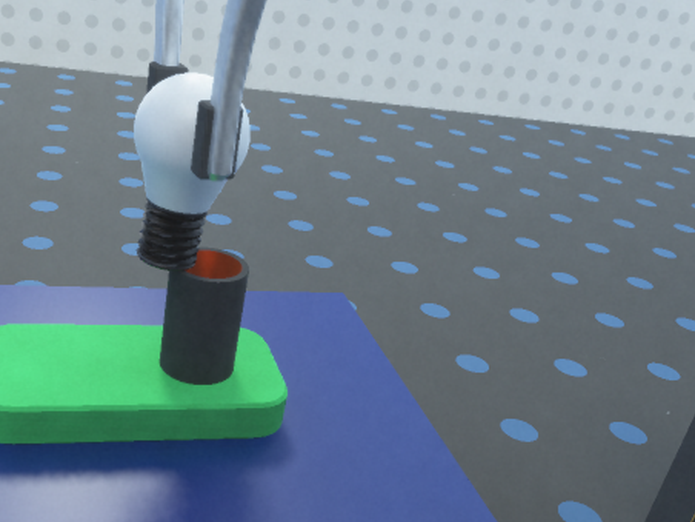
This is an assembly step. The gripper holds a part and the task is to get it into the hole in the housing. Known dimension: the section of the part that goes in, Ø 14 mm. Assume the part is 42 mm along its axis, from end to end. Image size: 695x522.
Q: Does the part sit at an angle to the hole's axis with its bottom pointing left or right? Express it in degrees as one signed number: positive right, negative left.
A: -5

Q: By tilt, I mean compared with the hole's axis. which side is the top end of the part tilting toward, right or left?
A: right

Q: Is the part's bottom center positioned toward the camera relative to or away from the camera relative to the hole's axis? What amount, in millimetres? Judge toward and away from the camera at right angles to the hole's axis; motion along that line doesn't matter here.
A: 2.0 mm toward

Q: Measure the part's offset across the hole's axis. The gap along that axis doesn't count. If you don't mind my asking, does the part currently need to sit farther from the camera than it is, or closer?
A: farther

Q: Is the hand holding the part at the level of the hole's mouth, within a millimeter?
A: Yes

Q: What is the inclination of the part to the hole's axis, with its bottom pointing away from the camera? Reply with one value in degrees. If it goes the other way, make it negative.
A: -3

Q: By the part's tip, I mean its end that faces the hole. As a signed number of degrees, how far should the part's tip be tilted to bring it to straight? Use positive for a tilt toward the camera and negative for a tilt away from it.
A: -3°

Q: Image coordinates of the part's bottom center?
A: (165, 259)

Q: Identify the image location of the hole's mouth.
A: (210, 263)

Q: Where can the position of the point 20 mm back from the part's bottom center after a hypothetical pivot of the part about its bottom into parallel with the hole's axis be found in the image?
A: (174, 175)

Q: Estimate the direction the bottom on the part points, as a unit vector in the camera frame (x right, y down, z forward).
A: [-0.23, 0.88, 0.40]

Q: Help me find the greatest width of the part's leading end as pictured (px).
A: 59

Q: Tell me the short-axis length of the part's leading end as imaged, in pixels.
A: 23

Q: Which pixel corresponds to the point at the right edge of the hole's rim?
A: (242, 267)

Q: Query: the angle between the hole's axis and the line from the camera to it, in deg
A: 65

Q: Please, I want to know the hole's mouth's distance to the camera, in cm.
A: 19.2 cm
